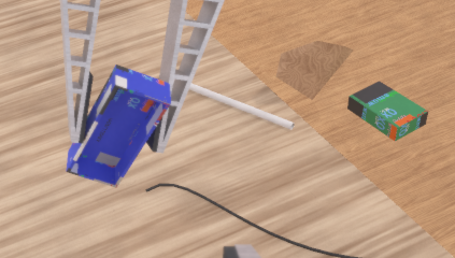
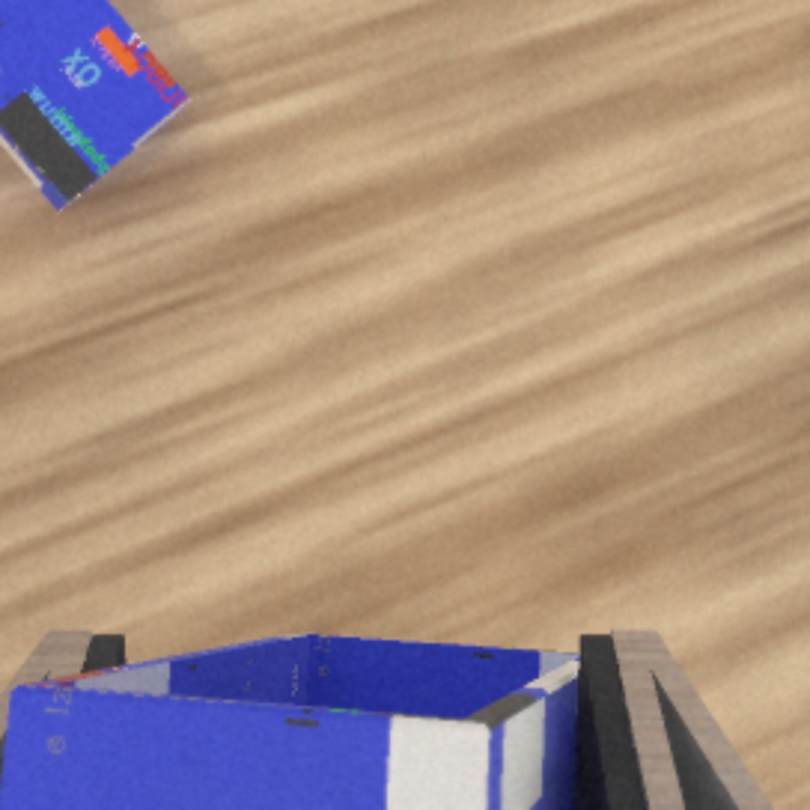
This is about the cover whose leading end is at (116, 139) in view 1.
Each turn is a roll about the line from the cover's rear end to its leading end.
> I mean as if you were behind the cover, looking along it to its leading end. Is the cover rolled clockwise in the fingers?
No
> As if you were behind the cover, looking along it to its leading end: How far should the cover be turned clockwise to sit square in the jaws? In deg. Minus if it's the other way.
+12.2
